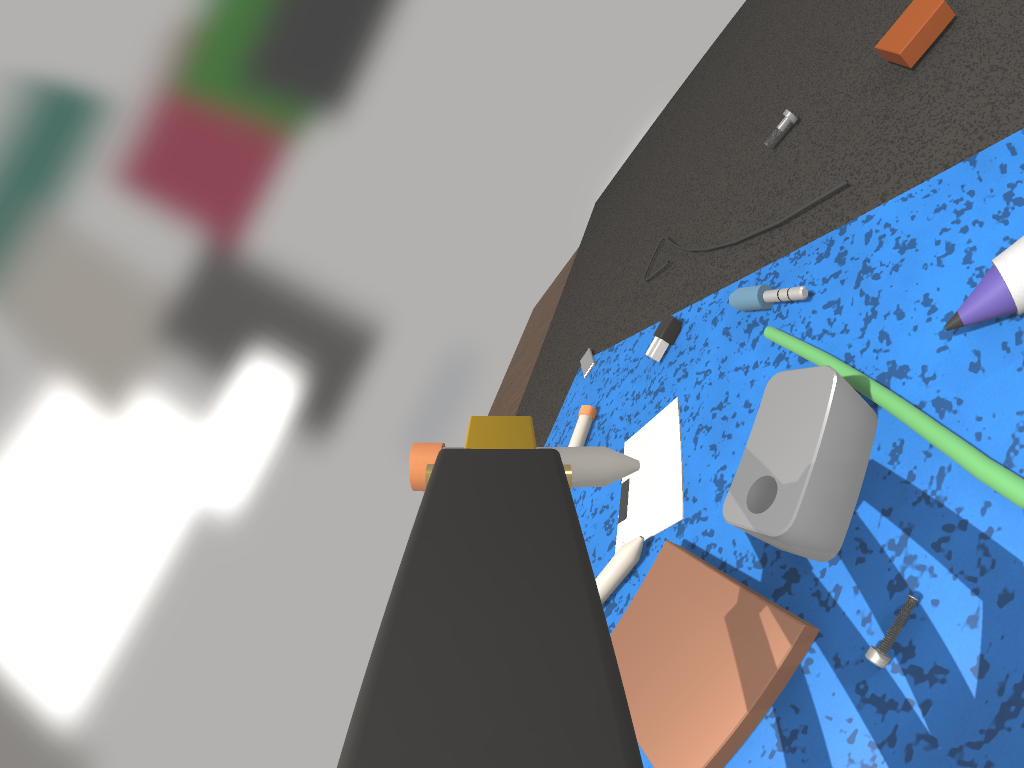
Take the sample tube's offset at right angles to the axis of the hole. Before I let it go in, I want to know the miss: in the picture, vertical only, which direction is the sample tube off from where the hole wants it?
Down
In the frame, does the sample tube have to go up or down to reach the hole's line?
It has to go up in the frame.
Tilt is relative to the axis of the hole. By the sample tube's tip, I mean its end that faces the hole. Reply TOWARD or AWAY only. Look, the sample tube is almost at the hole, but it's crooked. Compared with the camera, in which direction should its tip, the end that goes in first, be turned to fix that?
AWAY
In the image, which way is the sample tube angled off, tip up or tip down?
Tip up
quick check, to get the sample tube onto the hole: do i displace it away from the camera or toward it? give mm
toward the camera, 14.0 mm
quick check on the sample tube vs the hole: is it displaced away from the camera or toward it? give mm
away from the camera, 14.0 mm
